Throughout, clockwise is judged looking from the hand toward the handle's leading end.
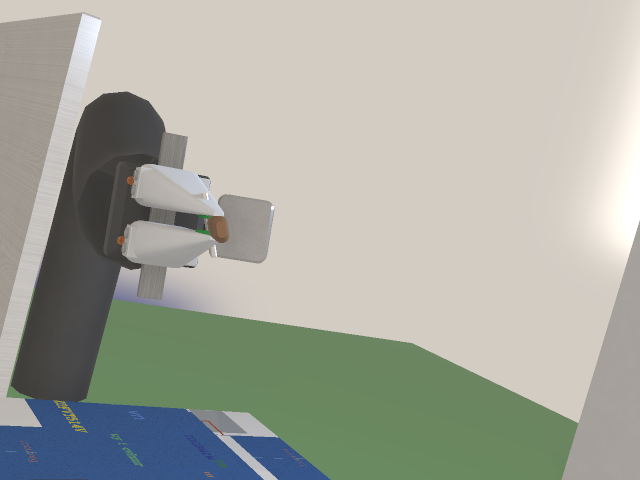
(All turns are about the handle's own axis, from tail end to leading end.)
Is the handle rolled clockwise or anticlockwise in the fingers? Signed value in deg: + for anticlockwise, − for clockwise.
-18
